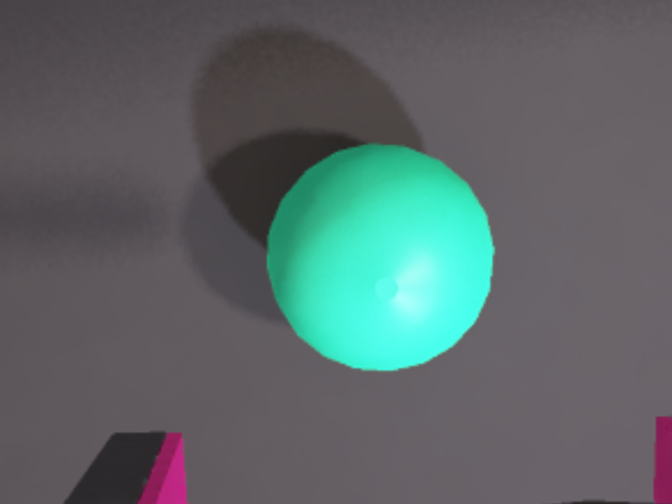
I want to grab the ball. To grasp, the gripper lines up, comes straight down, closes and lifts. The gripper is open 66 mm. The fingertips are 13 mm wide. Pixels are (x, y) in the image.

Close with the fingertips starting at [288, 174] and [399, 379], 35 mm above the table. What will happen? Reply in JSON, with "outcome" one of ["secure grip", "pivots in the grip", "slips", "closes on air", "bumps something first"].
{"outcome": "secure grip"}
